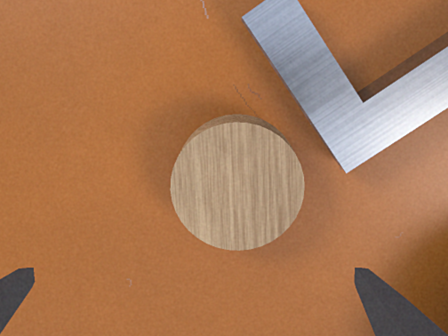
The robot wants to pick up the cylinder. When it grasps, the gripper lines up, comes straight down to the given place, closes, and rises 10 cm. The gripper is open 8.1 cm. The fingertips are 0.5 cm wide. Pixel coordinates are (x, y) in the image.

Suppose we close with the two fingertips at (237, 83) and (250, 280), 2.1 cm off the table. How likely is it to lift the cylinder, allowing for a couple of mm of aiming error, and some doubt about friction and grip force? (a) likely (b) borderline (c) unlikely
b
